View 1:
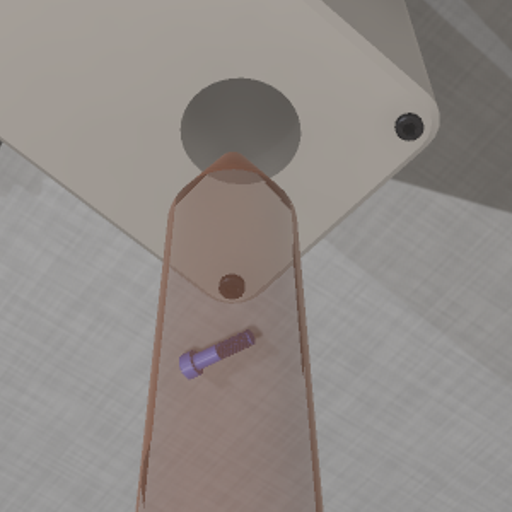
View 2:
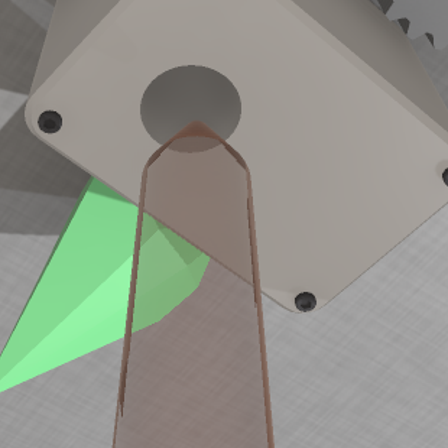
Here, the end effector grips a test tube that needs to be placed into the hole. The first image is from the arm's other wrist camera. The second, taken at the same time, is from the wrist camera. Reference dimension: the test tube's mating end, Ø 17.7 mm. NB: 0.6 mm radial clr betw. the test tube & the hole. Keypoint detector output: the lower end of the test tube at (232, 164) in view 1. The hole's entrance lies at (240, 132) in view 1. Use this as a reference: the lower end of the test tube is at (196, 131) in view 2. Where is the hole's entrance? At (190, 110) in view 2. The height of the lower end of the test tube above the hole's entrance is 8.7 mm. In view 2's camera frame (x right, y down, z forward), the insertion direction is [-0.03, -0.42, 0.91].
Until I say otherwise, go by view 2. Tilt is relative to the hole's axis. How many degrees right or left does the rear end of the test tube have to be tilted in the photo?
2° right.
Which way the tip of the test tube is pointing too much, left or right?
It points too much to the right.
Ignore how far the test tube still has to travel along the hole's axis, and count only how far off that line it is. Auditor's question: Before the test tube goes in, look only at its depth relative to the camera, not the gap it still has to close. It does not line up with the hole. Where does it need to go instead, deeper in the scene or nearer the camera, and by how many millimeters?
Deeper in the scene, 0.7 mm
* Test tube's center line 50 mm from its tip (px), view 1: (230, 409)
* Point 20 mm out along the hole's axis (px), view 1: (235, 201)
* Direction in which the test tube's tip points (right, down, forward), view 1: [0.00, -0.40, 0.91]
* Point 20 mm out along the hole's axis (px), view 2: (193, 171)
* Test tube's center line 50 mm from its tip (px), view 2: (194, 340)
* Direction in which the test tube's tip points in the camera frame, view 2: [0.00, -0.40, 0.91]
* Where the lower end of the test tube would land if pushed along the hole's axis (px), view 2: (195, 106)
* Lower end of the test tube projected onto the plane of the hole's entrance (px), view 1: (235, 136)
